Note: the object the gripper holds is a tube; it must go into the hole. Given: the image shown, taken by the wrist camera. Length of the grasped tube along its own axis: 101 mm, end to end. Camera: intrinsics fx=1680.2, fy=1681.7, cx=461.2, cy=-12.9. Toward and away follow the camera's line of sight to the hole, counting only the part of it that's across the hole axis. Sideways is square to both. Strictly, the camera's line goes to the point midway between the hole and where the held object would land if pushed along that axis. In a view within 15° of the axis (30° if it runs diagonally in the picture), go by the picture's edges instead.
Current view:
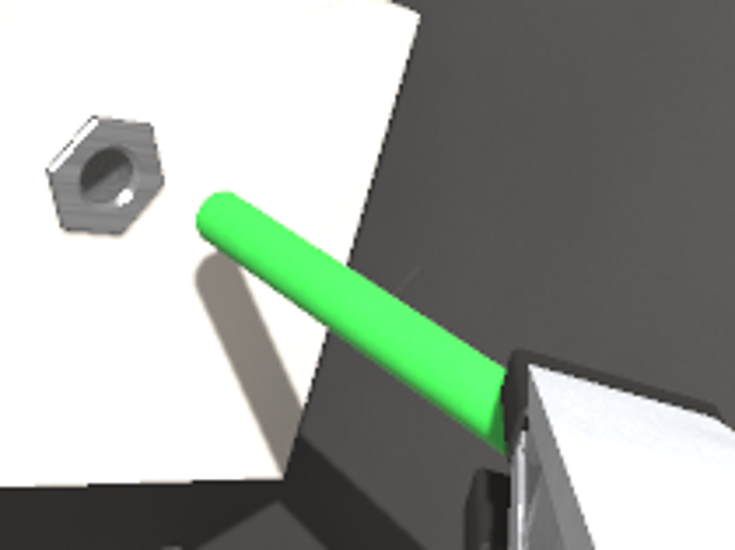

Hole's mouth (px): [109, 178]
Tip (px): [220, 217]
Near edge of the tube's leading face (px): [201, 204]
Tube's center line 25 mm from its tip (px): [322, 286]
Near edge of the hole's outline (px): [89, 165]
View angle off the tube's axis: 34.4°
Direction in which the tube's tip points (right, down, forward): [-0.58, -0.21, 0.79]
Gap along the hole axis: 11 mm
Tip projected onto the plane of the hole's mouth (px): [176, 188]
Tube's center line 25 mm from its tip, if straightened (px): [333, 291]

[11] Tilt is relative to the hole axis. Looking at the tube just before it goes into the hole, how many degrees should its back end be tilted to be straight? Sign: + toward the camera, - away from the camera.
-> -4.1°

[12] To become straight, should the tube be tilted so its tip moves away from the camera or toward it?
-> It should be tilted so its tip moves toward the camera.

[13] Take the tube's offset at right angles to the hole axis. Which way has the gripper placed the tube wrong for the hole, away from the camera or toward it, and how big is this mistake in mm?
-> Away from the camera, 10 mm.

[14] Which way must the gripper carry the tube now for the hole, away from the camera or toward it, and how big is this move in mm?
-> Toward the camera, 10 mm.
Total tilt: 4.2°
